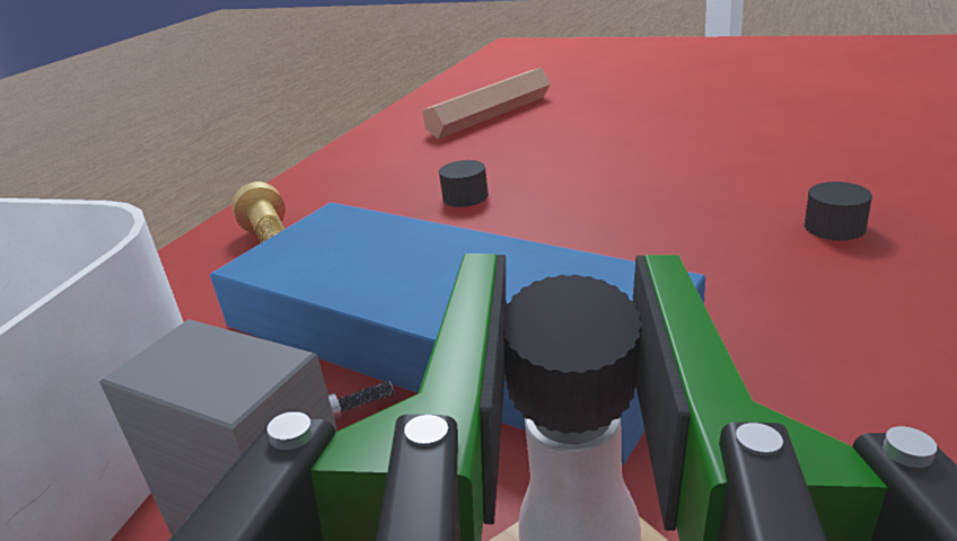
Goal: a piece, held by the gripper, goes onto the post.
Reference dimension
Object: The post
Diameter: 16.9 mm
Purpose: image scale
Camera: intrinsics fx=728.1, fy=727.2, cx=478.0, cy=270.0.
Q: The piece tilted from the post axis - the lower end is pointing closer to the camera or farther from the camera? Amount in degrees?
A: Farther, 11 degrees
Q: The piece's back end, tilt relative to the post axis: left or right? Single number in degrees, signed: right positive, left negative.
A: 2
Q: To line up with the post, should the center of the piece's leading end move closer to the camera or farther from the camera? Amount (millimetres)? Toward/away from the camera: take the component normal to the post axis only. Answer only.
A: Closer, 0.1 mm
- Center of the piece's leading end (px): (570, 381)
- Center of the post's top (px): (572, 416)
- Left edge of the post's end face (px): (524, 418)
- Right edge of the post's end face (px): (620, 414)
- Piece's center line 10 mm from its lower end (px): (570, 340)
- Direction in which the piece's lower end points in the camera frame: [0.08, 0.76, 0.65]
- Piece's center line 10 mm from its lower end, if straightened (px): (567, 333)
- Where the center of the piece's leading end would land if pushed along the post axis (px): (572, 416)
